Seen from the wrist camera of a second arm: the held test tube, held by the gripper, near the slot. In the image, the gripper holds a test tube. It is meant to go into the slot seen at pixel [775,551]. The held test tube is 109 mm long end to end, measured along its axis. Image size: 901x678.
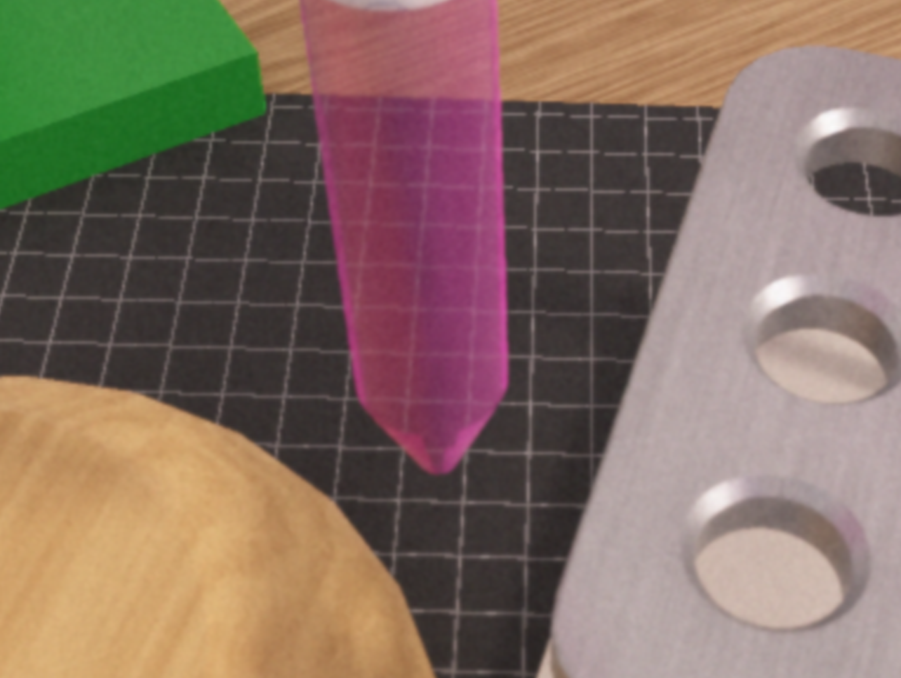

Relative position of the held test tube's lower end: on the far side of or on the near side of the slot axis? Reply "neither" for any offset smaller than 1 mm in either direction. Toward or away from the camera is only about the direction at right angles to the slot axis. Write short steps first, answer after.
Leading end at [438, 459], slot at [775, 551]
Gap along the axis ≈ 1.6 mm
Pushed straight in, it lands at [439, 470]
Its miss has a component of 44.9 px to the far side
Scale that way ≈ 8.93 px/mm
Offset = 44.9 / 8.93 = 5.0 mm
Answer: Far side
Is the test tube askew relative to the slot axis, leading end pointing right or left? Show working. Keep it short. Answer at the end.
Leading end at [438, 459]
30 mm back along its center line: [417, 220]
If it were straight, that would be at [430, 221]
The difference has a component of 12.0 px left
At about 13.03 px/mm, that's 12.0 / 13.03 = 0.9 mm
Its top leans asin(0.9 / 30) = 2° that way, so its leading end points right
Answer: Right
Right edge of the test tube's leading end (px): [456, 461]
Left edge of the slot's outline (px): [696, 542]
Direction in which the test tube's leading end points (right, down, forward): [0.01, 0.58, 0.82]
